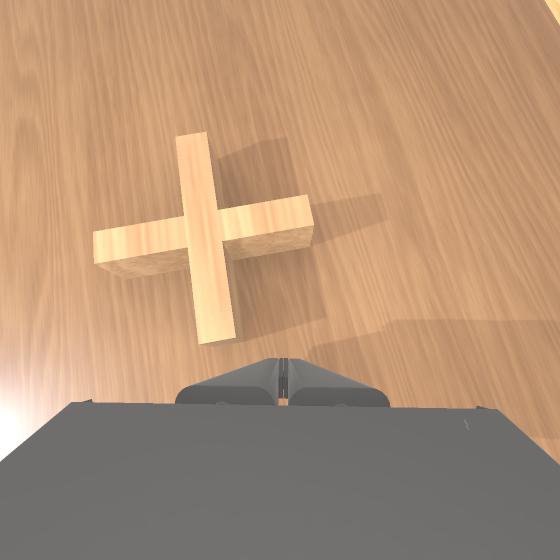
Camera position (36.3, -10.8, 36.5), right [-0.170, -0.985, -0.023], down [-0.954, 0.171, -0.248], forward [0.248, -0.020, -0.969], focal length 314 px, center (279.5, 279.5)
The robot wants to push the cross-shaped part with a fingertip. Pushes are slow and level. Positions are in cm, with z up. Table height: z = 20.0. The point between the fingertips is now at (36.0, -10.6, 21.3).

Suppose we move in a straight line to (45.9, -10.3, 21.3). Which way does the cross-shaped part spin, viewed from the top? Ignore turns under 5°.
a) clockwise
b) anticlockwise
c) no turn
b
